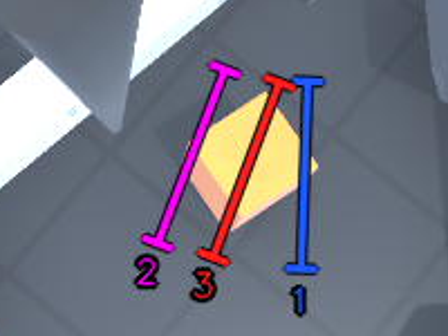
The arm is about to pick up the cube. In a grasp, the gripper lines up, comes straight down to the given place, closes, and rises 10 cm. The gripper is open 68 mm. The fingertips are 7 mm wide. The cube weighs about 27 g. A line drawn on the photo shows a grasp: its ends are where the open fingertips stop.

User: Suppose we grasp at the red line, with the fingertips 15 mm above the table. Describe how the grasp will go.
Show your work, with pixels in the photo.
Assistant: Open fingertips: [213, 257] and [279, 82]
Way in: clear.
The fingers overlap it by 16 mm from their tips.
Width at the pads: 42 mm
Once gripped, the pads press on it about 10° from head-on.
Weight: about 27 g
Center of mass: [245, 166], 1 mm horizontally from the middle of where it's gripped
The pads can hold that.
Answer: It's held firmly, and lifts cleanly.
